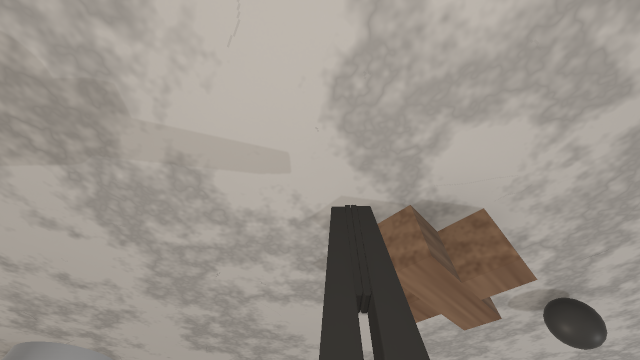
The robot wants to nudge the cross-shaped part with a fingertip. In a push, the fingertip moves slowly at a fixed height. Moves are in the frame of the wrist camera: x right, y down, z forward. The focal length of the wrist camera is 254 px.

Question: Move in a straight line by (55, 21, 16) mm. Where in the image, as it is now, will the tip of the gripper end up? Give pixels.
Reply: (472, 257)

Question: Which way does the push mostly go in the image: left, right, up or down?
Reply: right

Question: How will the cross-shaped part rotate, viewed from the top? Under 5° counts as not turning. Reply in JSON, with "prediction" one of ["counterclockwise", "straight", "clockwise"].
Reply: {"prediction": "clockwise"}

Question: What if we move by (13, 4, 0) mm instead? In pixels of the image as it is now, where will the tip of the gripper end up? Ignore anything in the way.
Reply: (383, 224)

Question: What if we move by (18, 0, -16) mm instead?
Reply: (414, 221)

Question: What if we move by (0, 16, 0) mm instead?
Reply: (349, 257)

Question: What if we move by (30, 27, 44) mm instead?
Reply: (394, 252)

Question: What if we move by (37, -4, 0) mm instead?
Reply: (449, 202)
